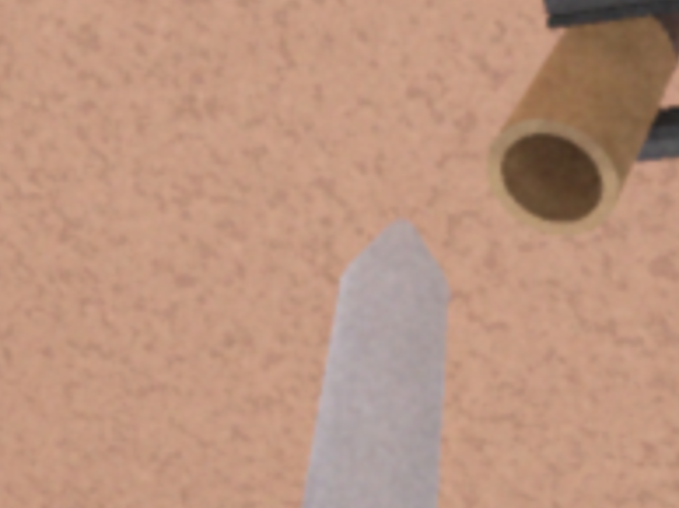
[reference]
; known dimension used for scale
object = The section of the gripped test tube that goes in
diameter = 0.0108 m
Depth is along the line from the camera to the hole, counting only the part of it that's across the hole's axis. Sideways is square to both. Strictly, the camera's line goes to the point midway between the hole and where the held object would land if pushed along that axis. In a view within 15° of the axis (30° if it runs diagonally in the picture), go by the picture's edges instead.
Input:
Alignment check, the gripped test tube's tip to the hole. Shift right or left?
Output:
Right

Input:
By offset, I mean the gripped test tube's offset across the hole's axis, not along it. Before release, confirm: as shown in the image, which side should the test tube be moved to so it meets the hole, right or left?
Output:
Right

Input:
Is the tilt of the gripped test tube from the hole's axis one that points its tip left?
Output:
Yes

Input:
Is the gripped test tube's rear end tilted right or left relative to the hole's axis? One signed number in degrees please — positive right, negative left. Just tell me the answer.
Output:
+18
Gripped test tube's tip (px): (401, 229)
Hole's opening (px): (551, 179)
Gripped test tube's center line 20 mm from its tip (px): (386, 366)
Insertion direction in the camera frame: [0.33, -0.49, 0.81]
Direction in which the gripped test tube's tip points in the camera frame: [0.00, -0.52, 0.85]
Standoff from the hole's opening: 18.2 mm
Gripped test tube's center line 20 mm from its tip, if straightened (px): (315, 356)
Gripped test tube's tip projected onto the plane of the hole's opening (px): (463, 139)
